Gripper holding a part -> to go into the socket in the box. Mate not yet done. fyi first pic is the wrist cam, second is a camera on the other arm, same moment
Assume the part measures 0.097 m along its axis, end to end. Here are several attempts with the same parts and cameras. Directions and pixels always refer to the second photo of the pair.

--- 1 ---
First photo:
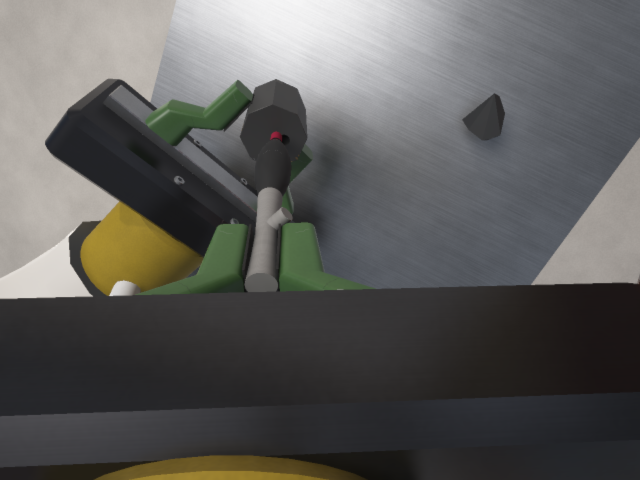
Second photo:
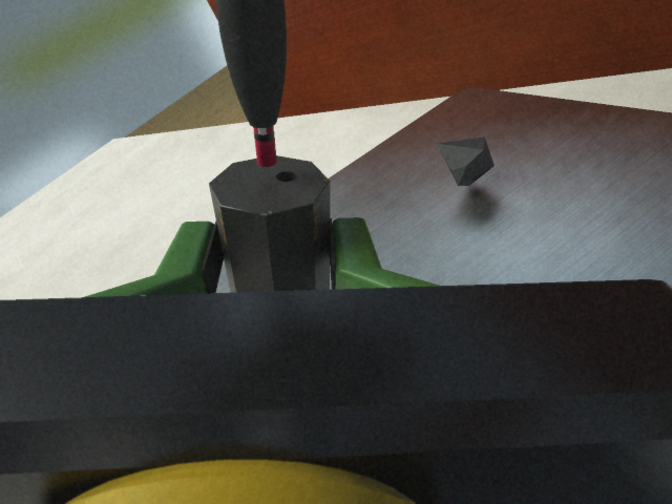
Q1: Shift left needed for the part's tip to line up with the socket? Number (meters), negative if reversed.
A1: -0.0046
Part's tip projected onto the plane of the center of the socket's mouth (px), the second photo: [268, 176]

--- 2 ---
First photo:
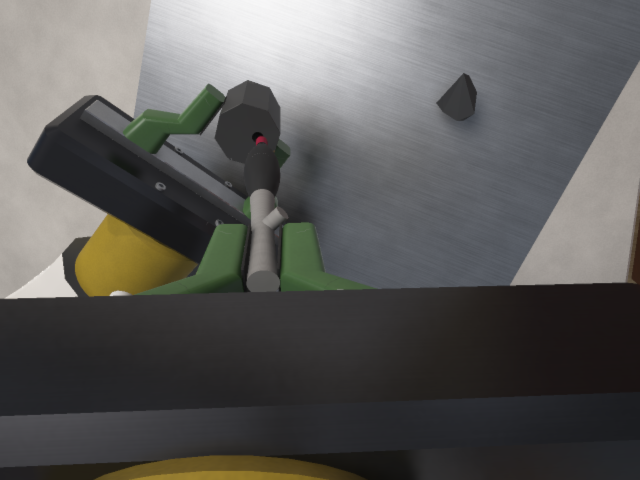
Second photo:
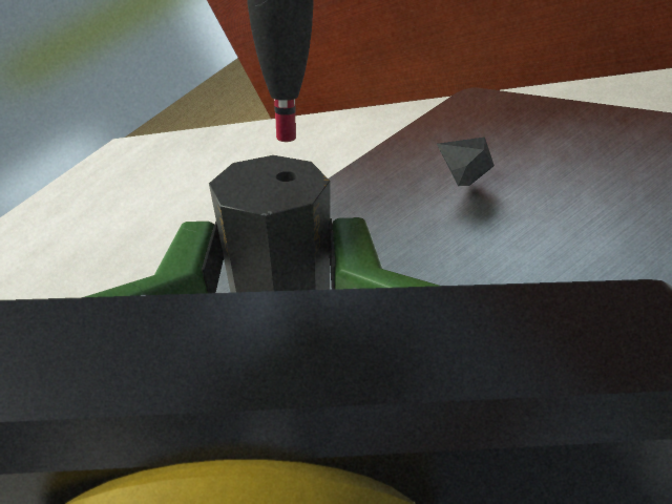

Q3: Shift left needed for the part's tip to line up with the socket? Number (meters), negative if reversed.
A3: 0.0007

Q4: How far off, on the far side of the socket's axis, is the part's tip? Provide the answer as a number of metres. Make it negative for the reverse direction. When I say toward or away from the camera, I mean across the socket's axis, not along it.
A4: 0.0027
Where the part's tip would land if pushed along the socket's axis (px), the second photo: [288, 171]

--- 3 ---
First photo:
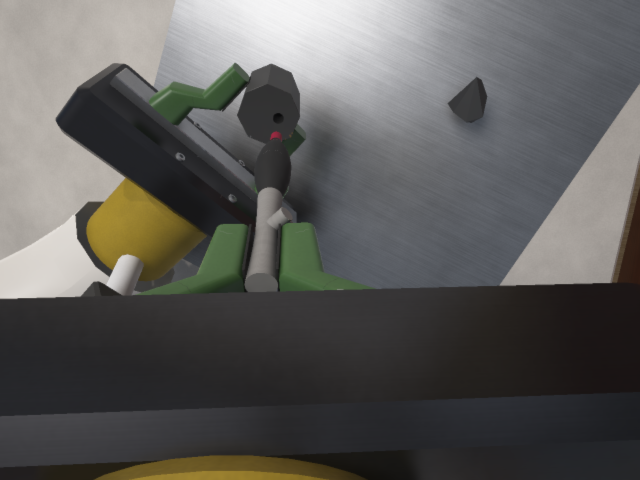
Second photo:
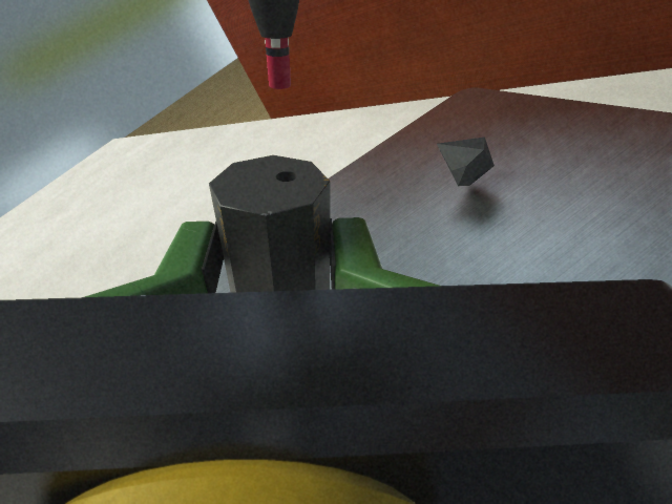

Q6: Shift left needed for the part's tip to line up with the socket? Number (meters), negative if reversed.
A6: 0.0000

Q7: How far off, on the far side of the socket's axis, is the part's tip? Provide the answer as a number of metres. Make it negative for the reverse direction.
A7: 0.0000
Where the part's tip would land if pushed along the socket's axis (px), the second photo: [286, 176]
